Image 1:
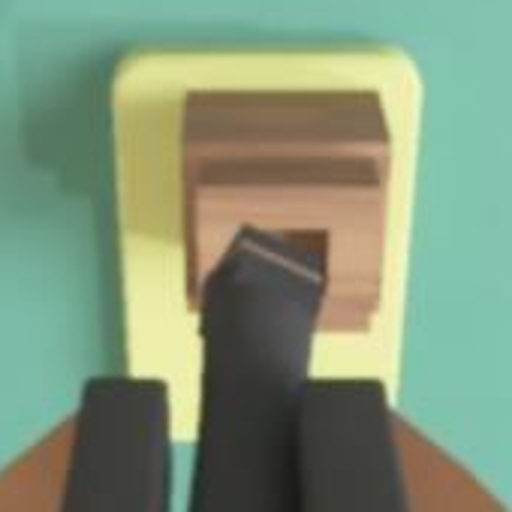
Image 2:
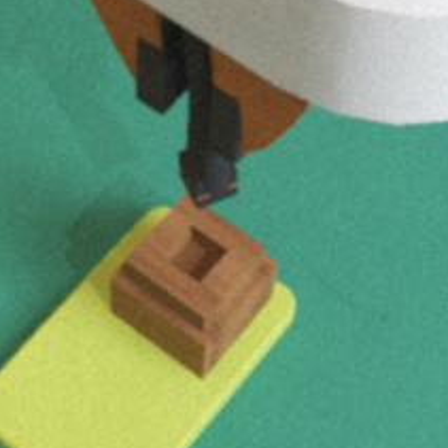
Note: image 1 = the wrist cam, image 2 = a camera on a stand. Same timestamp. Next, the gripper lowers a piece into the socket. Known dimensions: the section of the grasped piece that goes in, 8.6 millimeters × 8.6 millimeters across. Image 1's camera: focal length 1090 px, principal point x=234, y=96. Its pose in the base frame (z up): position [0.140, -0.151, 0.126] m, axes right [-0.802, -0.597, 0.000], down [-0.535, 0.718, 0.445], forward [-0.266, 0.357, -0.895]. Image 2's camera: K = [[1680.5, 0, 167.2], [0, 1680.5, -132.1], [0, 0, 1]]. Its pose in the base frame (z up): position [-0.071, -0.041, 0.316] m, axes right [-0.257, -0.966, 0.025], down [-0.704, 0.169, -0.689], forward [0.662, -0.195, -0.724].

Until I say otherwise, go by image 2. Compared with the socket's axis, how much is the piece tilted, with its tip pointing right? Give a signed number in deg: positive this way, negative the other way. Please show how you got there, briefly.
Tip at x=208, y=186
30 mm back along its center line: x=206, y=90
If it were straight, that would be at x=215, y=94
The difference has a component of 9.2 px left
At about 5.51 px/mm, that's 9.2 / 5.51 = 1.7 mm
Its rear end leans asin(1.7 / 30) = 3° that way, so its tip points right
Final answer: 3
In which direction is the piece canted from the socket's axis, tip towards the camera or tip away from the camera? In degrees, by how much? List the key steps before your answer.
If it were straight, the piece would be seen about 33° from end-on
It's seen about 35° from end-on
Its rear end leans 35 - 33 = 2° away from the camera, so its tip points towards the camera
Final answer: 2 degrees towards
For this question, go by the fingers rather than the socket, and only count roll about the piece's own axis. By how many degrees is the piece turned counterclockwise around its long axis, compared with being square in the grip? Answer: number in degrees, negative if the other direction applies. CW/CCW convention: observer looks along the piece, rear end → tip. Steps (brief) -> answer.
Across its tip, its midline runs from x=189, y=193 to x=227, y=178
Square in the fingers, that would run from x=195, y=200 to x=221, y=172
So it's rolled about 28° clockwise
Final answer: -28
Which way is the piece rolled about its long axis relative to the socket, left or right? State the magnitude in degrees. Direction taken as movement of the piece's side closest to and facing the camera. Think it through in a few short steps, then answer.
Across its tip, its midline runs from x=189, y=193 to x=227, y=178
Matched to the socket, that would run from x=195, y=200 to x=221, y=172
So it's rolled about 28° left
Final answer: 28 degrees left
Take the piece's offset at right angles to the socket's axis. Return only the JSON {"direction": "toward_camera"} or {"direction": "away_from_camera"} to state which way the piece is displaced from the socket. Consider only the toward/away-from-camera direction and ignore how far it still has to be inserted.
{"direction": "away_from_camera"}
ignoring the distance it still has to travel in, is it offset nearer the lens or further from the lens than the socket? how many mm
further from the lens, 8.0 mm
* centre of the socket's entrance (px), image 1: x=287, y=263
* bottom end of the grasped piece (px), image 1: x=261, y=269
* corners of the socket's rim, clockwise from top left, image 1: x=246, y=228, x=330, y=228, x=327, y=297, x=245, y=297
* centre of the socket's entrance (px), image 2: x=195, y=253
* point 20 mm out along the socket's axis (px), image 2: x=199, y=197
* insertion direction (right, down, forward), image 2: [-0.03, 0.69, 0.72]
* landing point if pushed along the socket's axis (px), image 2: x=205, y=218
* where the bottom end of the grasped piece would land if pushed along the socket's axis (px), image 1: x=259, y=206
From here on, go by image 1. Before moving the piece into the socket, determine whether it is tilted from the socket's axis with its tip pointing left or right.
right
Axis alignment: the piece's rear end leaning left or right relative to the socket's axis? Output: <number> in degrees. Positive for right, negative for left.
-4
